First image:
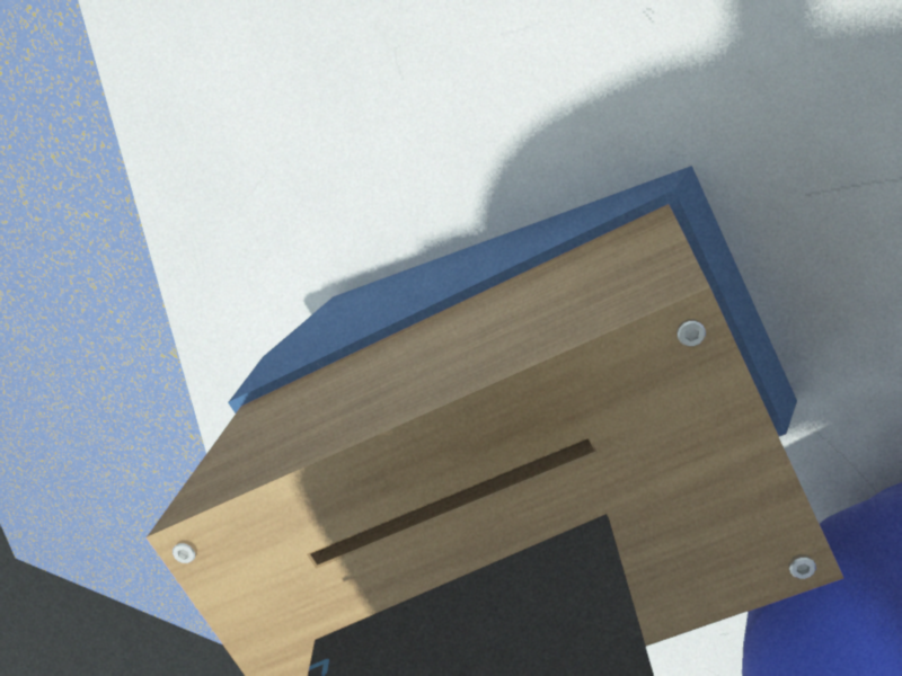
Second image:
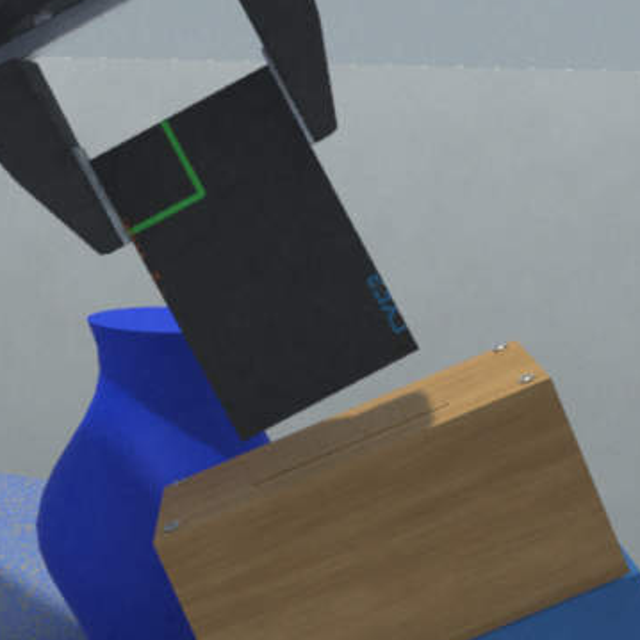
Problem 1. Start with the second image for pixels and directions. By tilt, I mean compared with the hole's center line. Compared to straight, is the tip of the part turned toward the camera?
Yes
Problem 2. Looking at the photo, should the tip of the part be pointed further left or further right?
It should be pointed further left.
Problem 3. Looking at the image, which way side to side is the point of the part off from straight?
Right
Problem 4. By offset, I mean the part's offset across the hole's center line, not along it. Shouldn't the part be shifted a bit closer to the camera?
Yes
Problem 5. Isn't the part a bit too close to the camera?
No
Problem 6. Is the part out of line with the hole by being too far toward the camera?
No
